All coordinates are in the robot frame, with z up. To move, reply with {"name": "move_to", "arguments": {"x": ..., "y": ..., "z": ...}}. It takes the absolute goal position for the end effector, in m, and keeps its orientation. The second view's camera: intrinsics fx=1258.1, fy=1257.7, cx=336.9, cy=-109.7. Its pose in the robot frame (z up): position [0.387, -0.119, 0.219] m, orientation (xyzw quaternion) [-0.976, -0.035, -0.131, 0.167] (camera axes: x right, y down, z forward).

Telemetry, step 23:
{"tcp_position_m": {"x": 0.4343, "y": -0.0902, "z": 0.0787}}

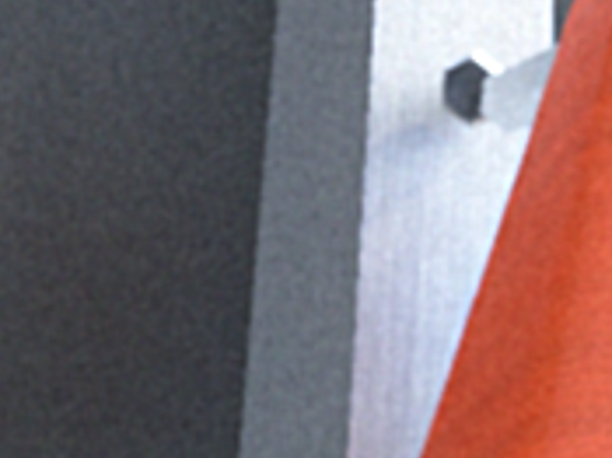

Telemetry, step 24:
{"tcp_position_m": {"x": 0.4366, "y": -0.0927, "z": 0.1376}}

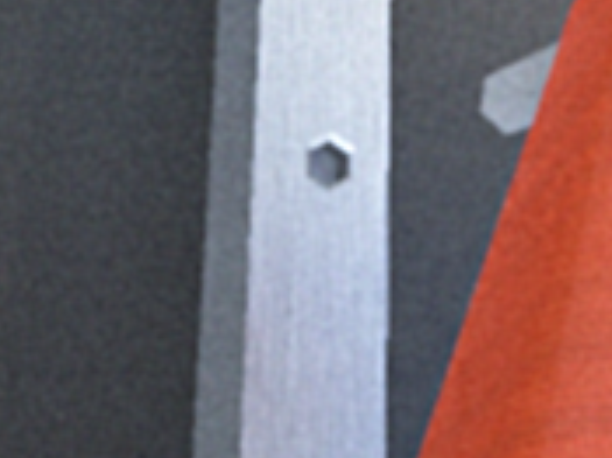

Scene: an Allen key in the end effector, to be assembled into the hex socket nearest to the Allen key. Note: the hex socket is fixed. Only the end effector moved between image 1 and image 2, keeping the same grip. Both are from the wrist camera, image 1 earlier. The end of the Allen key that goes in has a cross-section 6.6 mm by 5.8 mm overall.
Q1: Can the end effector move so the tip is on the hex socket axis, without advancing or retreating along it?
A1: {"name": "move_to", "arguments": {"x": 0.4363, "y": -0.0908, "z": 0.1376}}
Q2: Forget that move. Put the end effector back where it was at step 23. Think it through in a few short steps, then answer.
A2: Now at {"x": 0.4366, "y": -0.0927, "z": 0.1376}
Move by {"x": -0.0023, "y": 0.0025, "z": -0.0589}
x: 0.4366 - 0.0023 = 0.4343
y: -0.0927 + 0.0025 = -0.0902
z: 0.1376 - 0.0589 = 0.0787
So: {"name": "move_to", "arguments": {"x": 0.4343, "y": -0.0902, "z": 0.0787}}
